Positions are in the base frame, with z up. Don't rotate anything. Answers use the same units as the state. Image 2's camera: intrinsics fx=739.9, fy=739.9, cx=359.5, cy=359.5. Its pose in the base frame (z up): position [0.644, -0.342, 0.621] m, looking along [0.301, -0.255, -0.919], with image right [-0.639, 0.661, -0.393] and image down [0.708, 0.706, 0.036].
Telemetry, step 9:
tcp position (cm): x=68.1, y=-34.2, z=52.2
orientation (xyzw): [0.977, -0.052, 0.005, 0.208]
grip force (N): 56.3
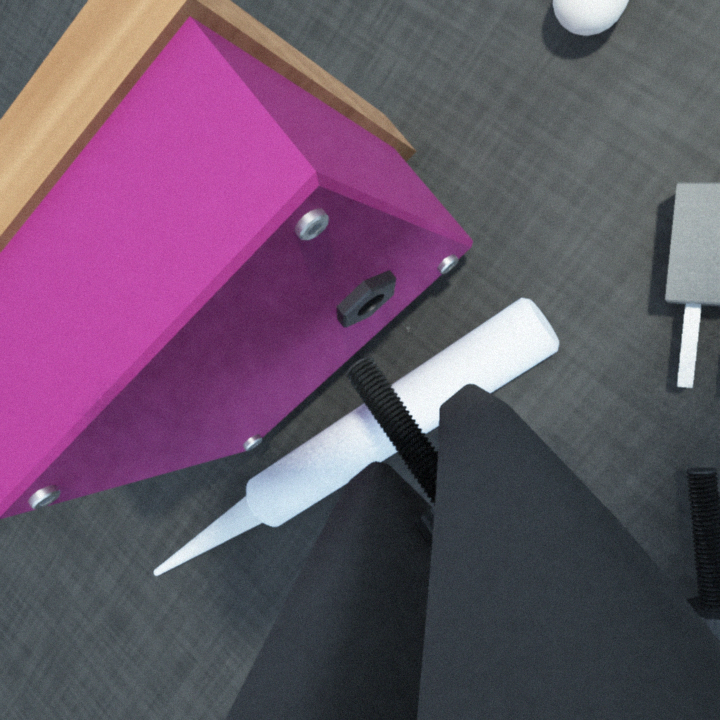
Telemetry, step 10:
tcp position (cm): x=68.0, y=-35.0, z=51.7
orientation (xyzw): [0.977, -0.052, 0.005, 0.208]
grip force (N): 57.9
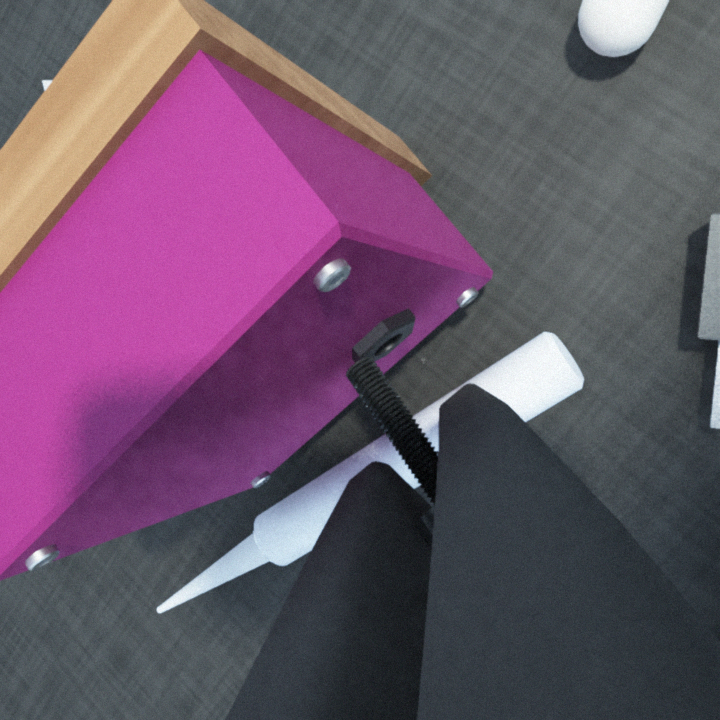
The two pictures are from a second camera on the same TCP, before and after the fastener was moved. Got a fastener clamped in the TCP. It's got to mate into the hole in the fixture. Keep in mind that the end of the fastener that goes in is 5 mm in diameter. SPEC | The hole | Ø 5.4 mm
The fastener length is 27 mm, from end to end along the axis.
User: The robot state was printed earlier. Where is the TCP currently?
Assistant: x=68.0, y=-35.0, z=51.7
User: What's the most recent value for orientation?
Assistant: [0.977, -0.052, 0.005, 0.208]
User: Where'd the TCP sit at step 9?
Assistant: x=68.1, y=-34.2, z=52.2
